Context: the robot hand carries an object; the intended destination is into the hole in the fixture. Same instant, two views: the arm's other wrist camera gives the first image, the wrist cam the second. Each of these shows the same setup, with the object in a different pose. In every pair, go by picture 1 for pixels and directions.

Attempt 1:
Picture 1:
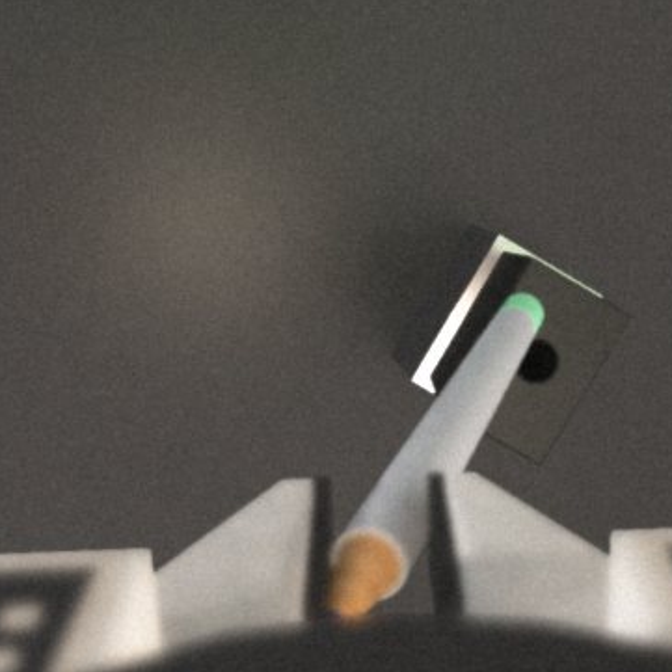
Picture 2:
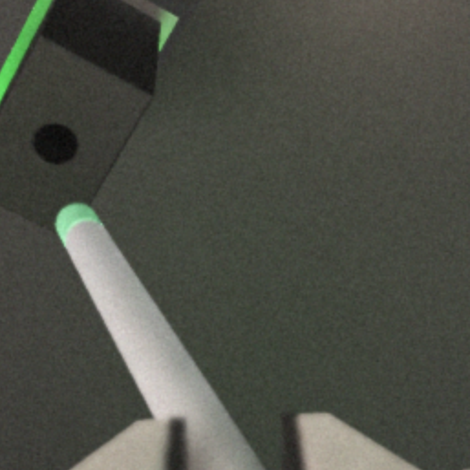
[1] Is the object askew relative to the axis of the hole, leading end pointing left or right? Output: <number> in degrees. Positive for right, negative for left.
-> 16
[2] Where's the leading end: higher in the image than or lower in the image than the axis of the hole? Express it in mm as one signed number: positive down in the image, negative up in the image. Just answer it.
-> -10.1
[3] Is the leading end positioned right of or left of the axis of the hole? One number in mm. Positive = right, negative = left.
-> -4.1
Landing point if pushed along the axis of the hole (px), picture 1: [515, 307]
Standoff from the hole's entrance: 10.7 mm

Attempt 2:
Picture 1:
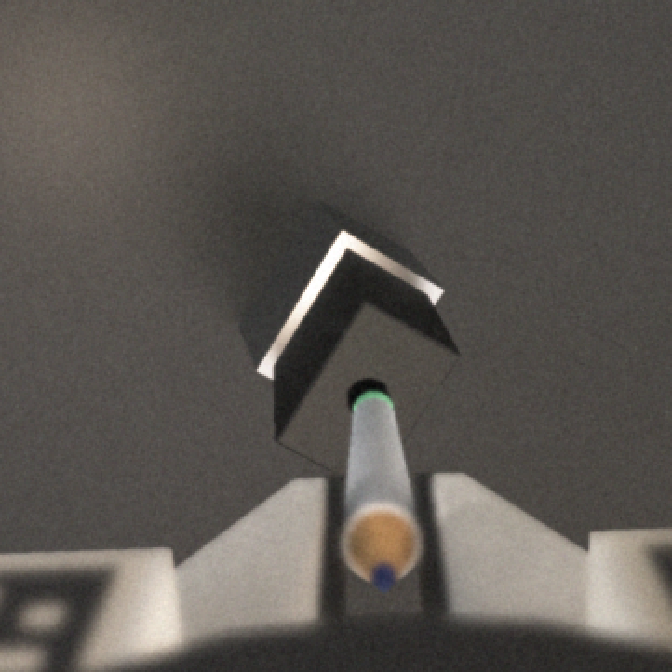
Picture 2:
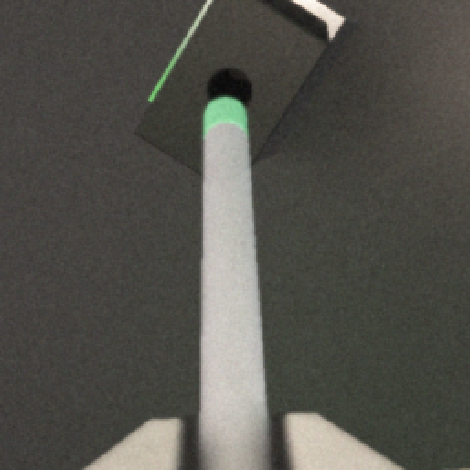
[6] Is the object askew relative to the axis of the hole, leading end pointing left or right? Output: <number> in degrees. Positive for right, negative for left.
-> 1
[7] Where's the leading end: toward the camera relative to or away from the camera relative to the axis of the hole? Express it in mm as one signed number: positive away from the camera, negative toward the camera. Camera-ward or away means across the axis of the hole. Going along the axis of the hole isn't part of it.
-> -2.2
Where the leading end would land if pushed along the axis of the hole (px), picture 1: [367, 388]
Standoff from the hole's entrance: 12.0 mm

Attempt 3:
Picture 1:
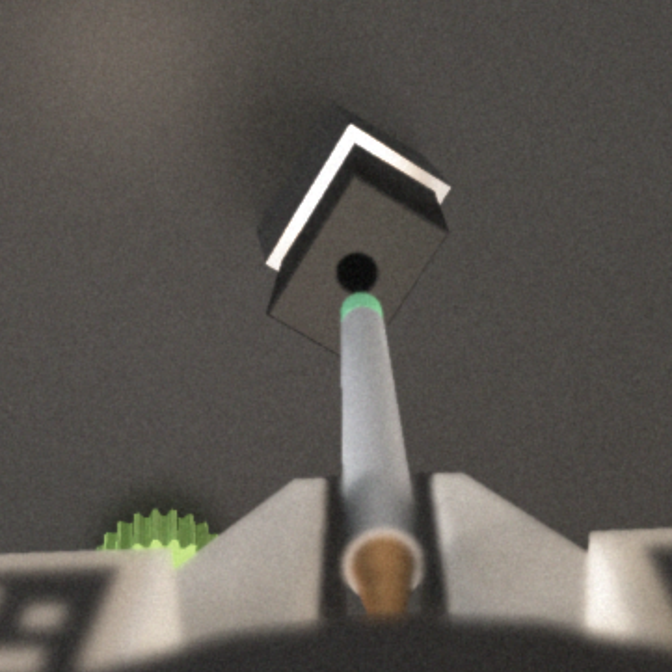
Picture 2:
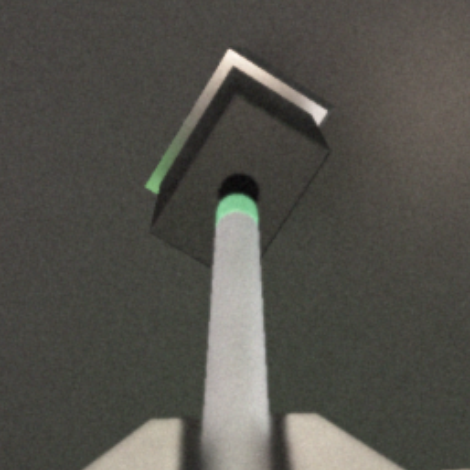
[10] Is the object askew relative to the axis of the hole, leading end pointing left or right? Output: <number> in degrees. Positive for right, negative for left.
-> -1
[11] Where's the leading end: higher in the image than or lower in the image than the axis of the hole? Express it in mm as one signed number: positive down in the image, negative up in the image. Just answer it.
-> 1.6
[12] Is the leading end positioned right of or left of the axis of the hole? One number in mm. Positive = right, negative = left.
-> 0.8
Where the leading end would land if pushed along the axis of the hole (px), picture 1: [361, 281]
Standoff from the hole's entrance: 20.8 mm

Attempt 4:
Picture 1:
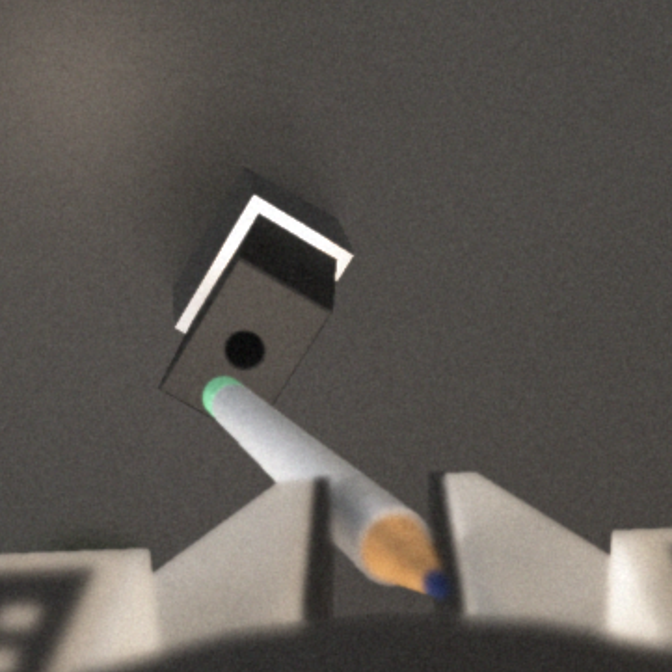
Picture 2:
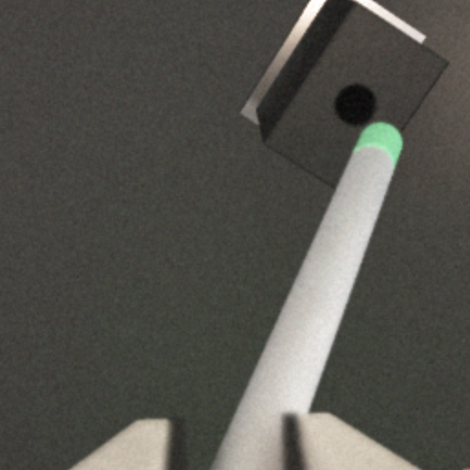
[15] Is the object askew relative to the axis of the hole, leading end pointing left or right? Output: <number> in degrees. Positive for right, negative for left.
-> -11
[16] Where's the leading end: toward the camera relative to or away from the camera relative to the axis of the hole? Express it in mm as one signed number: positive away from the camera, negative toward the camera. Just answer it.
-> -1.1
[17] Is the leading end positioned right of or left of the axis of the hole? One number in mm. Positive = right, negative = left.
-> -1.3
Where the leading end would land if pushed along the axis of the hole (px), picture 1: [240, 343]
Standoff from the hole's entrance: 29.8 mm
